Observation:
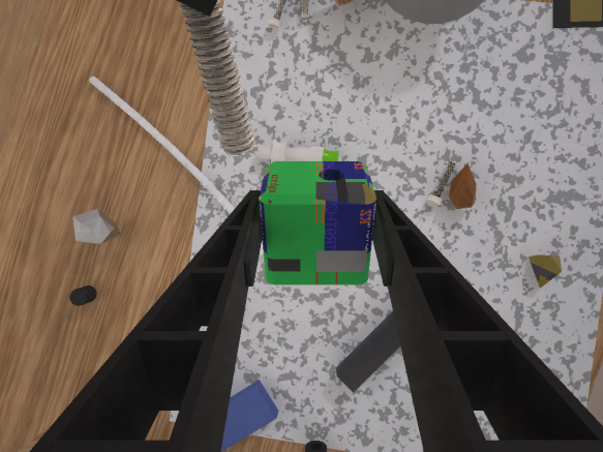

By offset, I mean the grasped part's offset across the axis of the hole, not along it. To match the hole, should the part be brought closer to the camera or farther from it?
Farther
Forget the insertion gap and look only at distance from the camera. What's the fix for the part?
Move it away from the camera.
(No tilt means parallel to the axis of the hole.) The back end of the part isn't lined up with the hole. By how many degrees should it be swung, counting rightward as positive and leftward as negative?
+8°
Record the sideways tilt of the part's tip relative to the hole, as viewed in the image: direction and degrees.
Right, 8°
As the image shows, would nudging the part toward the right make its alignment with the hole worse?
No
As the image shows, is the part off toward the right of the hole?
No
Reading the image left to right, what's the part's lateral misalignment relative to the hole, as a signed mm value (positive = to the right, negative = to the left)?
-20.0 mm
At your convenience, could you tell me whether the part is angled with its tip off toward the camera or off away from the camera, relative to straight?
Away
